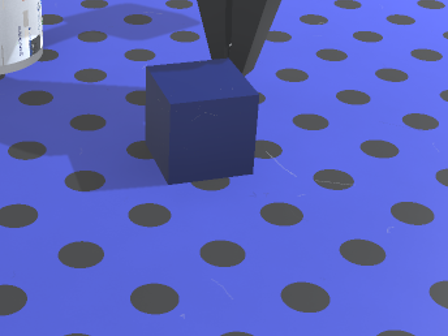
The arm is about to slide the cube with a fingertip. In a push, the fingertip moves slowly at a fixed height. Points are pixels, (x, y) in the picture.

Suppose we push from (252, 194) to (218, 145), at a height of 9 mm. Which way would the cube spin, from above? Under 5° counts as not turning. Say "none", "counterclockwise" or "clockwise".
counterclockwise

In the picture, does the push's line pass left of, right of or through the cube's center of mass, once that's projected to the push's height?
Right of it

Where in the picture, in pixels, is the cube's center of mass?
(199, 119)
